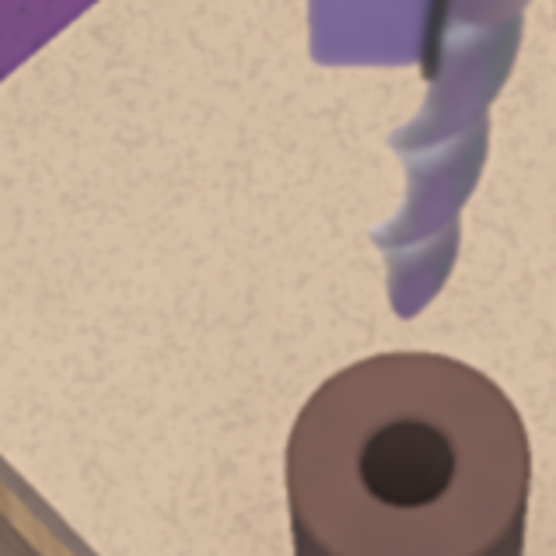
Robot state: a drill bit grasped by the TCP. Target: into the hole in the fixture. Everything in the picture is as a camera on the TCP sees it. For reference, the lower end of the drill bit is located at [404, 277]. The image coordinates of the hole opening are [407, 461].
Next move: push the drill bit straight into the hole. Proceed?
Not yet. Swing the drill bit's tail end 5° to the left and 8° away from the viewer, pivoting on its bottom. Move the drill bit 0.9 mm toward the viewer. Then slide it straight in.
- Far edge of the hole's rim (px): [406, 417]
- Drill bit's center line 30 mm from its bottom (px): [453, 79]
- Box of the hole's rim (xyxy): [360, 418, 454, 504]
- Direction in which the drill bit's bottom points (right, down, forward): [-0.01, 0.11, 0.99]
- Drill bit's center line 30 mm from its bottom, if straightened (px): [402, 11]
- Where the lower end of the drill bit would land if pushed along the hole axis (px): [406, 450]
